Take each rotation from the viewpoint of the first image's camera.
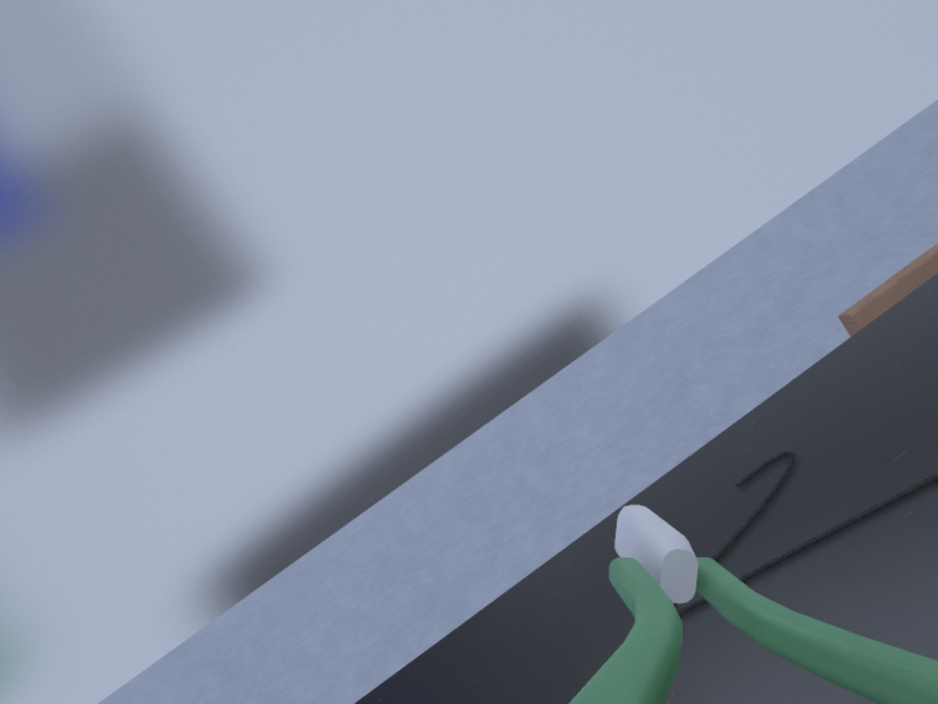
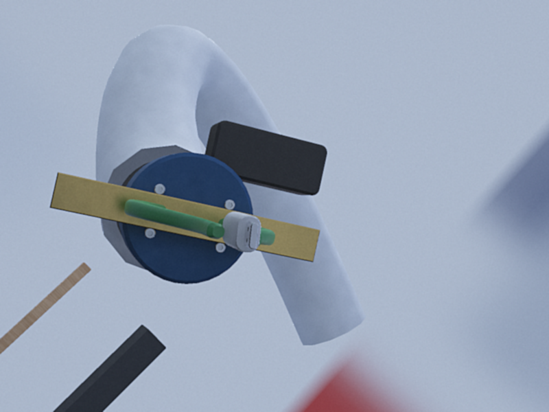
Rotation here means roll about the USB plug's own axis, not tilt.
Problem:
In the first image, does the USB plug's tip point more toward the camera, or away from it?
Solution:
away
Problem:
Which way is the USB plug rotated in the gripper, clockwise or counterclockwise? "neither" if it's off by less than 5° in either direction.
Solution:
clockwise
